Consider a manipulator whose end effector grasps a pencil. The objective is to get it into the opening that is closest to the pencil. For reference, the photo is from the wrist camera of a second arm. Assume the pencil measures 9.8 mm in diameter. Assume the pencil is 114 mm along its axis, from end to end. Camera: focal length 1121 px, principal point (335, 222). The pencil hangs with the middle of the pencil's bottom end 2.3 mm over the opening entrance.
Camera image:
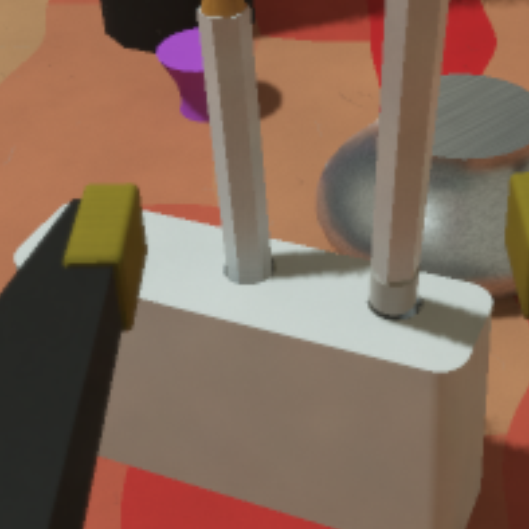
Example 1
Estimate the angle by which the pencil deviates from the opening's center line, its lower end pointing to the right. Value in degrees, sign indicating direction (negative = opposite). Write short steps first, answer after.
Lower end at (392, 298)
50 mm back along its center line: (407, 125)
If it were straight, that would be at (391, 80)
The difference has a component of 15.0 px to the right
At about 5.81 px/mm, that's 15.0 / 5.81 = 2.6 mm
Its top leans asin(2.6 / 50) = 3° that way, so its lower end points to the left
Answer: -3
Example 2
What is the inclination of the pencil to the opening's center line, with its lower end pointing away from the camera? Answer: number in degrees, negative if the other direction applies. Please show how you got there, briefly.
If it were straight, the pencil would be seen about 50° from end-on
It's seen about 36° from end-on
Its top leans 50 - 36 = 14° nearer to the camera, so its lower end points further from the camera
Answer: +14
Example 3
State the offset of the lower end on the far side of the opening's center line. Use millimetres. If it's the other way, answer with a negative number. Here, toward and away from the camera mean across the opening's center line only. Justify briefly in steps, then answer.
Lower end at (392, 298), opening at (395, 301)
Gap along the axis ≈ 2.3 mm
Pushed straight in, it lands at (392, 306)
Its miss has a component of 5.0 px nearer to the camera
Scale that way ≈ 3.17 px/mm
Offset = 5.0 / 3.17 = 1.6 mm
Answer: -1.6
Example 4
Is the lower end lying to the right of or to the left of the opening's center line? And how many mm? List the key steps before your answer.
Lower end at (392, 298), opening at (395, 301)
Gap along the axis ≈ 2.3 mm
Pushed straight in, it lands at (392, 306)
Its miss has a component of 2.5 px to the left
Scale that way ≈ 4.9 px/mm
Offset = 2.5 / 4.9 = 0.5 mm
Answer: Left, 0.5 mm
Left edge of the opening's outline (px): (369, 301)
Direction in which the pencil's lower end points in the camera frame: [-0.01, 0.63, 0.77]
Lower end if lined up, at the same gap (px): (395, 293)
